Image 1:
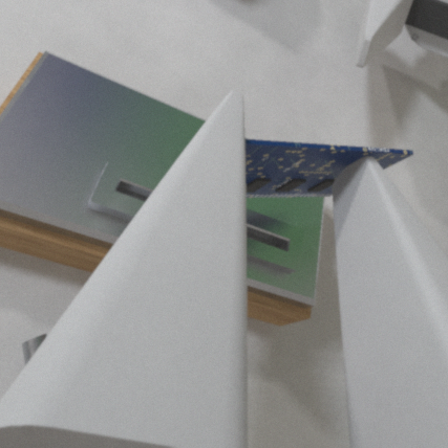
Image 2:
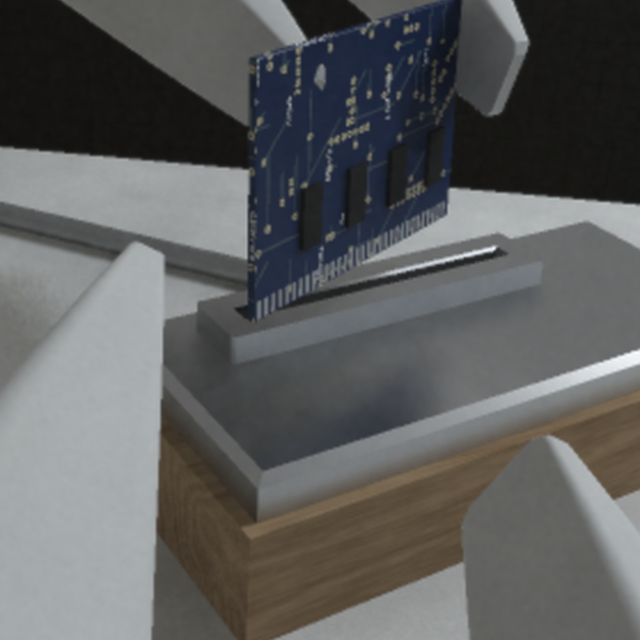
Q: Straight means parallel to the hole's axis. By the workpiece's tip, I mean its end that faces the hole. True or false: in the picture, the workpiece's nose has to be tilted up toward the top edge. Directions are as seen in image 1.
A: False
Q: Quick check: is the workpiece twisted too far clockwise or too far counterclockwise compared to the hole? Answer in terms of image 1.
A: counterclockwise
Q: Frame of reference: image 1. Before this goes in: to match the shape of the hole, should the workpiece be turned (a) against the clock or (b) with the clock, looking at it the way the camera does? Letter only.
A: b
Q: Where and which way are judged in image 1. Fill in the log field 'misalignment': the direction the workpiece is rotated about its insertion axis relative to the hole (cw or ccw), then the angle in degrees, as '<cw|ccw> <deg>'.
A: ccw 21
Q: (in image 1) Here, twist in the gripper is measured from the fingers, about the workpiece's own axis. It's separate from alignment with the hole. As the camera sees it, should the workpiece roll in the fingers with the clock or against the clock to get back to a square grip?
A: with the clock
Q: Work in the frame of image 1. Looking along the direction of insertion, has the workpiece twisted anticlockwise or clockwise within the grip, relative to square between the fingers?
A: anticlockwise
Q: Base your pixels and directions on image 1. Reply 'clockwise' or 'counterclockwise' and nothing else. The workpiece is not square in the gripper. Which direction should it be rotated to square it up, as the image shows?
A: clockwise
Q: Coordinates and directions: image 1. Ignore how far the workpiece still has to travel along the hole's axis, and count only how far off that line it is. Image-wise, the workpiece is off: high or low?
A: High
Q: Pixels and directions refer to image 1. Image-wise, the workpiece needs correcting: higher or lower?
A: Lower
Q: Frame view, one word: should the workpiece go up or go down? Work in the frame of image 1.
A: down
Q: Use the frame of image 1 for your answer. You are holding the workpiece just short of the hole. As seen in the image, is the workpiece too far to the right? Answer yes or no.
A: Yes
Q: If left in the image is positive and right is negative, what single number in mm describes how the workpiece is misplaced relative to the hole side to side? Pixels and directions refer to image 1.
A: -14.3 mm
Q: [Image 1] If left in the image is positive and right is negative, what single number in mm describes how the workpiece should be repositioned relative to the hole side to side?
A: +14.3 mm
